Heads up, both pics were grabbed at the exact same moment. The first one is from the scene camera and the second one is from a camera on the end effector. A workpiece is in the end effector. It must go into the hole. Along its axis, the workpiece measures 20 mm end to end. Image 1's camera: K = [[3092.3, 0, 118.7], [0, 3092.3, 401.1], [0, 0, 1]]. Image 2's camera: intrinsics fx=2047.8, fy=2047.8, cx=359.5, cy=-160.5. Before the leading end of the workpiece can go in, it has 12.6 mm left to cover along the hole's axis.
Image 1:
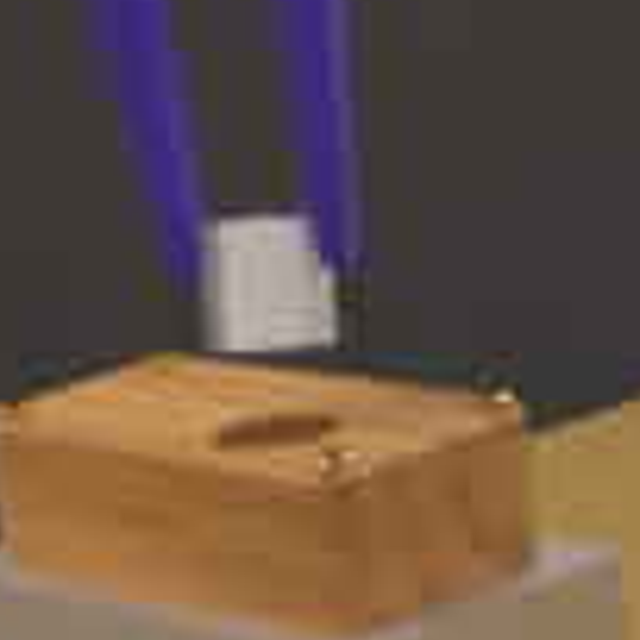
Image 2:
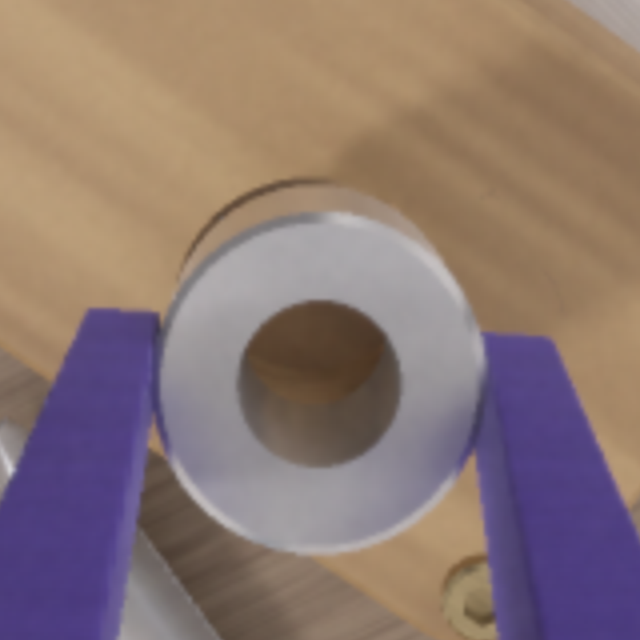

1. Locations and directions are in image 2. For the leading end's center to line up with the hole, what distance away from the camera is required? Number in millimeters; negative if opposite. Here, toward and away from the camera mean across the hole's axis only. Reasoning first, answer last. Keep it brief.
Image 2: leading end at (314, 332), hole at (309, 308)
Image 1: leading end at (271, 347), hole at (276, 430)
Let g be the gap along the axis, d the offset away from image 2's camera, and s the offset to the right in image 2
s ≈ 0.4 mm
In image 2 it looks 1.6 mm out along the axis: 0.34 g + 0.94 d = 1.6
In image 1 it looks 12.9 mm out along the axis: 0.97 g - 0.24 d - 0.06 s = 12.9
Solving: g = 12.6 mm, d = -2.9 mm
Answer: +2.9

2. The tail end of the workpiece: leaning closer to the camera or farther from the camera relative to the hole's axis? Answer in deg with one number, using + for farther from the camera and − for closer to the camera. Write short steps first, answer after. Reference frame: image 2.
If it were straight, the workpiece would be seen about 20° from end-on
It's seen about 9° from end-on
Its tail end leans 20 - 9 = 11° closer to the camera, so its leading end points farther from the camera
Answer: -11
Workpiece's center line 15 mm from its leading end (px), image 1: (263, 249)
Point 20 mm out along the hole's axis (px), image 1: (258, 304)
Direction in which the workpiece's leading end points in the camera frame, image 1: [0.08, 1.00, 0.04]
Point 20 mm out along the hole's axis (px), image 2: (309, 413)
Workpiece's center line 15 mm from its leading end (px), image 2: (318, 369)
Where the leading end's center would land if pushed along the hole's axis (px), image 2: (313, 272)
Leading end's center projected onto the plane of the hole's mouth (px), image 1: (282, 425)

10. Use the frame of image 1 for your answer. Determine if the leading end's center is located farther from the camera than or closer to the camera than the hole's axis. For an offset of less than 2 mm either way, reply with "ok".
Farther

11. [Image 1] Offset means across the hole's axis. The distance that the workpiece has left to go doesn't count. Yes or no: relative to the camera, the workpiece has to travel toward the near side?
Yes
